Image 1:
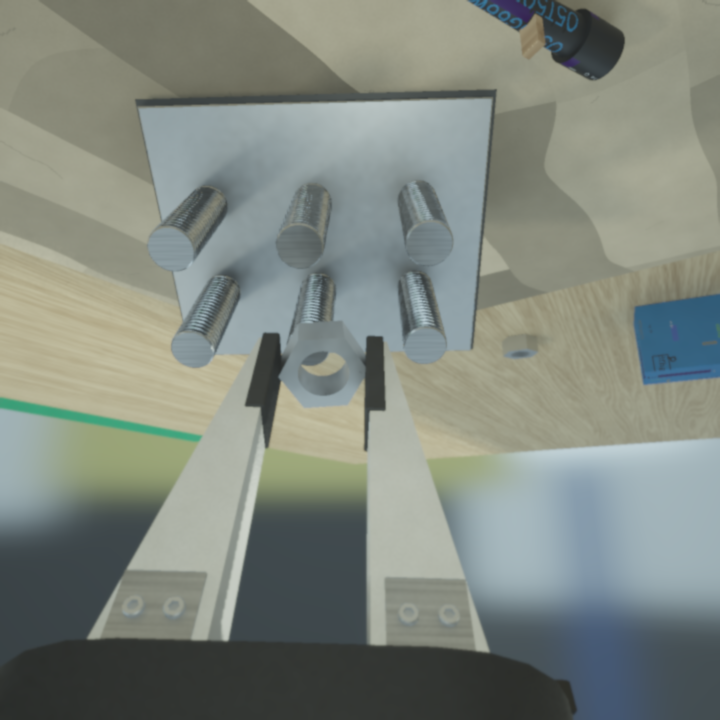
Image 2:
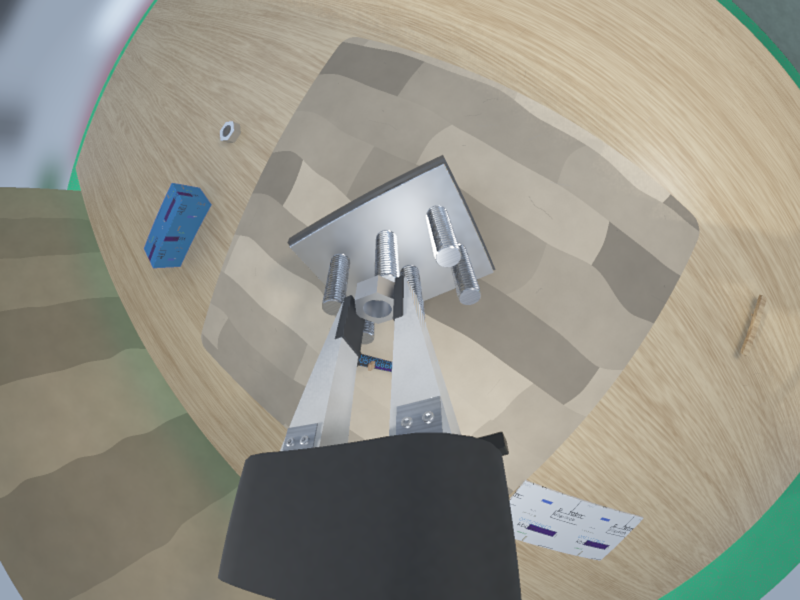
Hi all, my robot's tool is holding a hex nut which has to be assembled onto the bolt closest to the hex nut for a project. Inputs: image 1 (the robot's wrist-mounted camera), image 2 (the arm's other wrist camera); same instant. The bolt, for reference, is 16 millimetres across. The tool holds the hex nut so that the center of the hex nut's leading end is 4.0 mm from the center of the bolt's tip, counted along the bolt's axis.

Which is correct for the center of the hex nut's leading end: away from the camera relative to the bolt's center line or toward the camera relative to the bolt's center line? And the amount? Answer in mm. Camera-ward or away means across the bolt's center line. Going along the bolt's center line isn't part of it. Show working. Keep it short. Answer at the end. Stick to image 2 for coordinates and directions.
Image 2: leading end at [378, 291], bolt at [386, 284]
Image 1: leading end at [322, 354], bolt at [308, 348]
Let g be the gap along the axis, d the offset away from image 2's camera, and s the offset to the right in image 2
s ≈ -4.8 mm
In image 2 it looks 4.5 mm out along the axis: 0.67 g + 0.75 d + 0.01 s = 4.5
In image 1 it looks 1.3 mm out along the axis: 0.51 g - 0.82 d - 0.26 s = 1.3
Solving: g = 4.0 mm, d = 2.5 mm
Answer: away, 2.5 mm
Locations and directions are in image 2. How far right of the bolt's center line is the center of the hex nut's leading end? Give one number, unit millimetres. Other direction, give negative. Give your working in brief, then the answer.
Leading end at [378, 291], bolt at [386, 284]
Gap along the axis ≈ 4.0 mm
Pushed straight on, it lands at [379, 287]
Its miss has a component of 7.7 px left
Scale that way ≈ 1.61 px/mm
Offset = 7.7 / 1.61 = 4.8 mm
Answer: -4.8
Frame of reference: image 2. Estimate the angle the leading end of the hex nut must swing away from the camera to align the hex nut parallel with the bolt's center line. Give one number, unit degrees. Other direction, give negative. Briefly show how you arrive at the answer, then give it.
Leading end at [378, 291]
10 mm back along its center line: [377, 304]
If it were straight, that would be at [378, 303]
The difference has a component of 1.1 px away from the camera
At about 1.19 px/mm, that's 1.1 / 1.19 = 0.9 mm
Its tail end leans asin(0.9 / 10) = 5° that way, so its leading end points toward the camera
Answer: 5
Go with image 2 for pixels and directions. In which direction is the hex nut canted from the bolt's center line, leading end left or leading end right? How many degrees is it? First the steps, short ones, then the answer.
Leading end at [378, 291]
10 mm back along its center line: [377, 304]
If it were straight, that would be at [378, 303]
The difference has a component of 1.0 px left
At about 1.69 px/mm, that's 1.0 / 1.69 = 0.6 mm
Its tail end leans asin(0.6 / 10) = 3° that way, so its leading end points right
Answer: right, 3°
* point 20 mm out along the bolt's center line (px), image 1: [302, 379]
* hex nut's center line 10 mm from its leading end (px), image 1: [323, 368]
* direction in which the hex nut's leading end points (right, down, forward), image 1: [-0.08, -0.48, 0.88]
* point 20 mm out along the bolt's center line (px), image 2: [387, 307]
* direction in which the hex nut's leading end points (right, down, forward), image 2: [0.02, -0.76, 0.65]
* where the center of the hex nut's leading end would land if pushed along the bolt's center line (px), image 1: [323, 348]
